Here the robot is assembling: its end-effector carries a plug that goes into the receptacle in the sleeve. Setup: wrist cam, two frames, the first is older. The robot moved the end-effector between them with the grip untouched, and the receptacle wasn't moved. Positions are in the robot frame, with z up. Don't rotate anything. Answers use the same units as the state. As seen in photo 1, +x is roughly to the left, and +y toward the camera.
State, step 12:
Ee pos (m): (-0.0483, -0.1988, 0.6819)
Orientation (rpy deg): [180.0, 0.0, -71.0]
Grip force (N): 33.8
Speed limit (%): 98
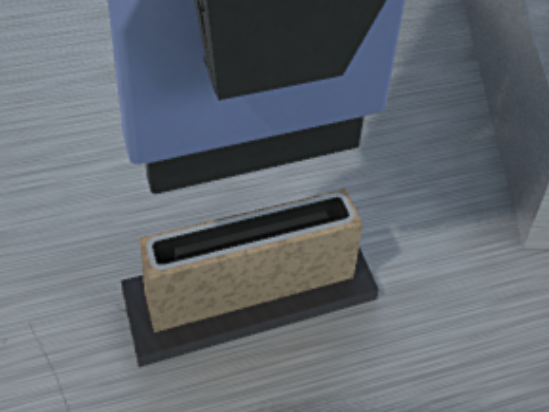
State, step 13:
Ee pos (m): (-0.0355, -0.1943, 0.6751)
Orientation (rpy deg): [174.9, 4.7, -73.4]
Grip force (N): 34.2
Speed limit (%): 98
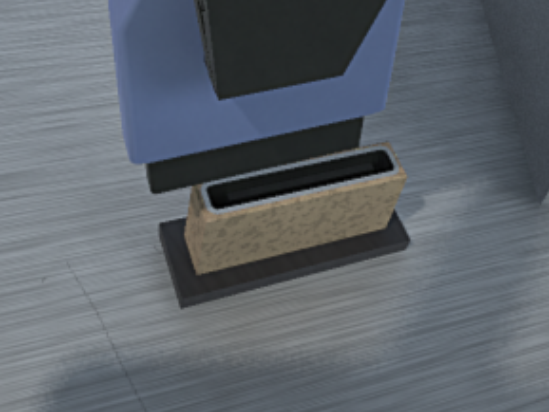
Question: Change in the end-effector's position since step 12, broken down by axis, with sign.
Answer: (0.0128, 0.0045, -0.0068)

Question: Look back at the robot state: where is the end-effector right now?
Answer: (-0.0355, -0.1943, 0.6751)

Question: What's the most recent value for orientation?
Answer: [174.9, 4.7, -73.4]
